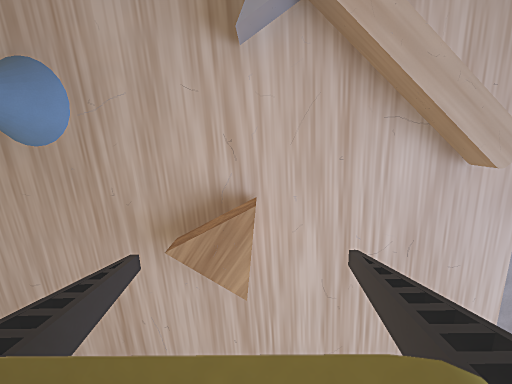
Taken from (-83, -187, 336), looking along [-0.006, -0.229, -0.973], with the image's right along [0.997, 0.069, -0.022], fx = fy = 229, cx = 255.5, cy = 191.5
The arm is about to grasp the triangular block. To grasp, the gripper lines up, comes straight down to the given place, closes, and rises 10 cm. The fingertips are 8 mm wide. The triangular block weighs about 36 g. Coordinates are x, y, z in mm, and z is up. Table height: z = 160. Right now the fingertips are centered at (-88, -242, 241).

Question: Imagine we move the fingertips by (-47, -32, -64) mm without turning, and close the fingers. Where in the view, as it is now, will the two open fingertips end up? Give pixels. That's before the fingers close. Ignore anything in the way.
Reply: (123, 251) and (247, 248)

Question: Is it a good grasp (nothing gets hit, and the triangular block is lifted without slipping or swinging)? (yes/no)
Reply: no
